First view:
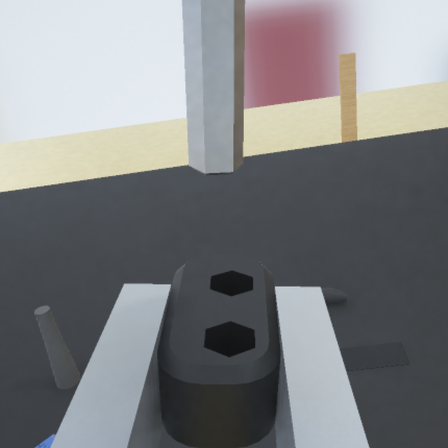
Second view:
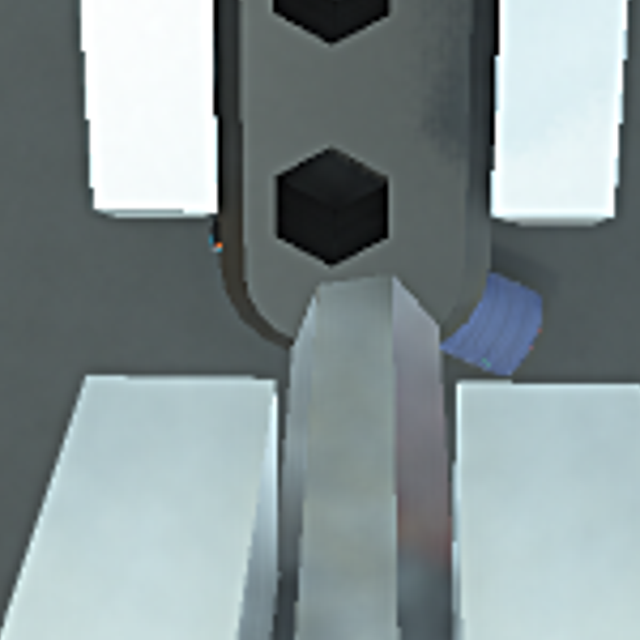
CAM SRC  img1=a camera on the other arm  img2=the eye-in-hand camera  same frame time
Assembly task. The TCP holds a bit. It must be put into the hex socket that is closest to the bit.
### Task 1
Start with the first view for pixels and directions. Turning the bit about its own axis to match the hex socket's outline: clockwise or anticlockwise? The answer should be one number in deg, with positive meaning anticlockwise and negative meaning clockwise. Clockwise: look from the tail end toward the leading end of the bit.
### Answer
20
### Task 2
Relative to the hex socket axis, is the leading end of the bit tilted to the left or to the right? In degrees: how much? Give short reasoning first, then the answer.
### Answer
Leading end at (216, 167)
20 mm back along its center line: (214, 42)
If it were straight, that would be at (216, 42)
The difference has a component of 1.8 px to the left
At about 6.6 px/mm, that's 1.8 / 6.6 = 0.3 mm
Its tail end leans asin(0.3 / 20) = 1° that way, so its leading end points to the right
So: right, 1°
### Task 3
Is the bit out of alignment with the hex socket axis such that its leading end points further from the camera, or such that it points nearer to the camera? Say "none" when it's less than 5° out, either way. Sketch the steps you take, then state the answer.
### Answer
If it were straight, the bit would be seen about 71° from end-on
It's seen about 70° from end-on
Its tail end leans 71 - 70 = 1° nearer to the camera, so its leading end points further from the camera
So: none
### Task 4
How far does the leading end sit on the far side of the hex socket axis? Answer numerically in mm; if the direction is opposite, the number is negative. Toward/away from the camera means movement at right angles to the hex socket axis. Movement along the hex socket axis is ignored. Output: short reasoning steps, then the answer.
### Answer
The first view: leading end at (216, 167), hex socket at (231, 282)
The second view: leading end at (365, 333), hex socket at (331, 207)
Let g be the gap along the axis, d the offset away from the first view's camera, and s the offset to the right in the first view
s ≈ -3.0 mm
In the first view it looks 19.6 mm out along the axis: 0.85 g + 0.53 d + 0.01 s = 19.6
In the second view it looks 7.8 mm out along the axis: 0.38 g + 0.92 d + 0.1 s = 7.8
Solving: g = 23.7 mm, d = -1.0 mm
So: -1.0
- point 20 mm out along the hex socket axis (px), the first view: (233, 186)
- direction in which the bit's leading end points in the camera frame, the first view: [-0.02, 0.88, 0.48]
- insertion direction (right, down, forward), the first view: [-0.03, 0.88, 0.47]
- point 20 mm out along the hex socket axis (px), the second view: (321, 323)
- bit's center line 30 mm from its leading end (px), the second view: (362, 585)
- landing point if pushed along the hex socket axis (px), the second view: (371, 194)
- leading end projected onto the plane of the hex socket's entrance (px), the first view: (216, 285)
